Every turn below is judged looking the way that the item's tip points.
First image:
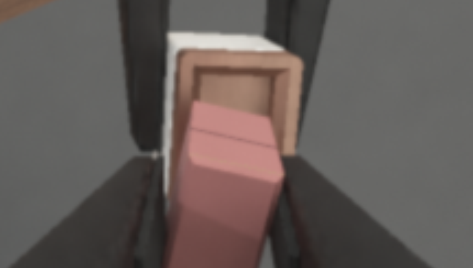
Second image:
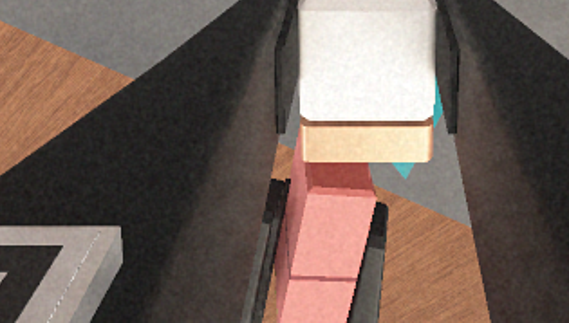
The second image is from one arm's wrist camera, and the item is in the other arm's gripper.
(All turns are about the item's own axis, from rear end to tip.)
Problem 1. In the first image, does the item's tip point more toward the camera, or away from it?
Away
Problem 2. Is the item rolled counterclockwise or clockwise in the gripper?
Clockwise
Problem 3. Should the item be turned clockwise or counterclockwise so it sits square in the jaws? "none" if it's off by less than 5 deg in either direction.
Counterclockwise
